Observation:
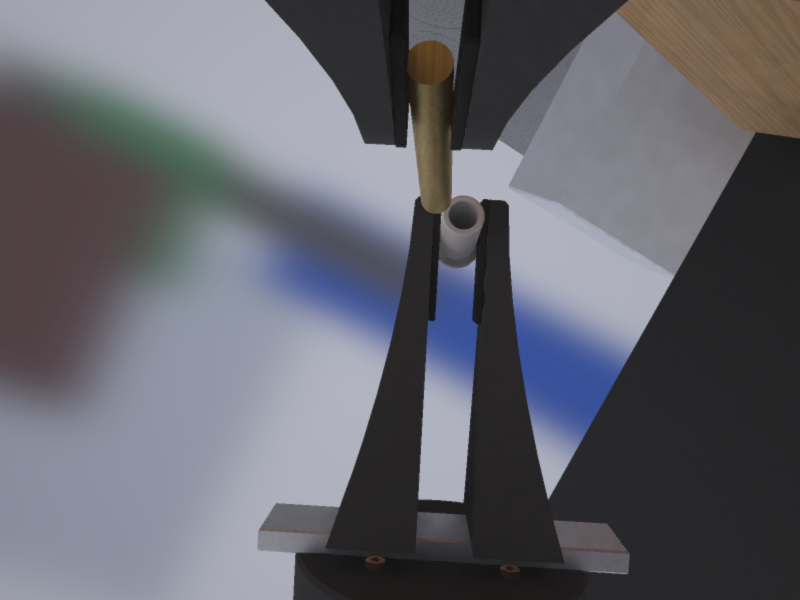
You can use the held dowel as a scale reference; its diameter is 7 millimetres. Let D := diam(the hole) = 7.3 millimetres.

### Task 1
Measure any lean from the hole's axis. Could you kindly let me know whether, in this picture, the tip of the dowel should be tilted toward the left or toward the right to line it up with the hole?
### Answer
The tip should be tilted toward the left.
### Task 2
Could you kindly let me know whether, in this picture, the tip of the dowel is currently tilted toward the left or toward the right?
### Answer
The tip is tilted toward the right.
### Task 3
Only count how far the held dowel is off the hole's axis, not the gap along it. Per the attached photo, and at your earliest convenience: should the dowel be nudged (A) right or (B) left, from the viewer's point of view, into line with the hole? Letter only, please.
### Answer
A
